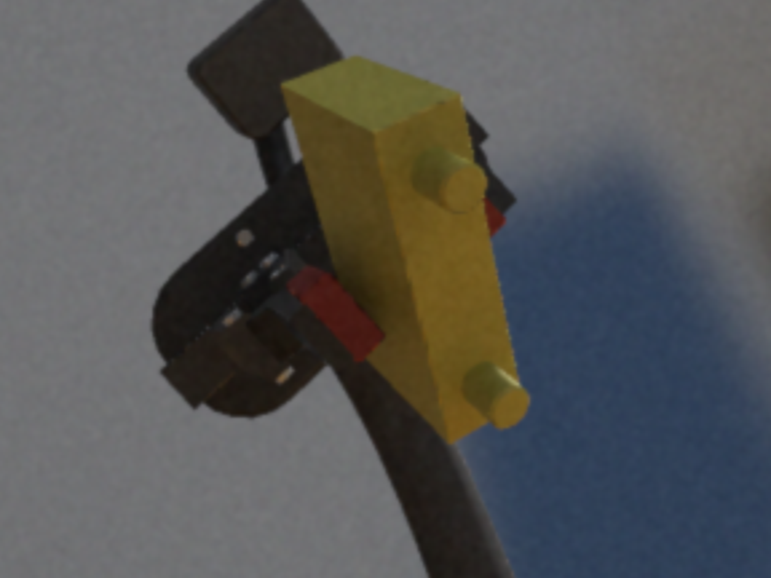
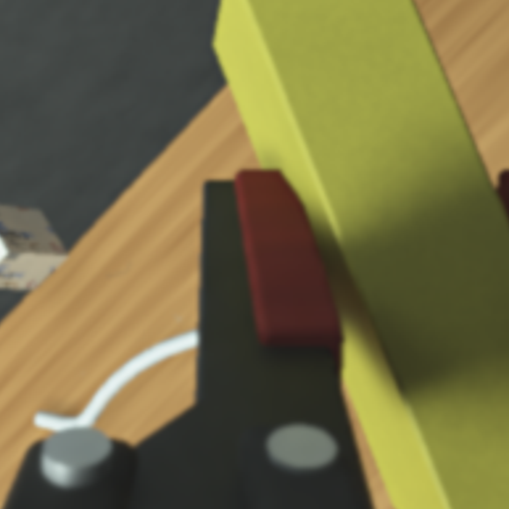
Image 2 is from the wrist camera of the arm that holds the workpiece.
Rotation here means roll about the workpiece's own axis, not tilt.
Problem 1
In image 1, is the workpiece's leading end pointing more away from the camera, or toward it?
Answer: Toward

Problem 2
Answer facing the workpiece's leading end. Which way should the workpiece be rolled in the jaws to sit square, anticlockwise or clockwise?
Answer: Anticlockwise

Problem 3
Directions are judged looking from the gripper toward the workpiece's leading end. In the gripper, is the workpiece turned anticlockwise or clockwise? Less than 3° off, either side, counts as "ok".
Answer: Anticlockwise

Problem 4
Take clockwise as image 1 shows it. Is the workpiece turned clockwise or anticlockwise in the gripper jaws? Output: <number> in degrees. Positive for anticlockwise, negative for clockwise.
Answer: -20.3
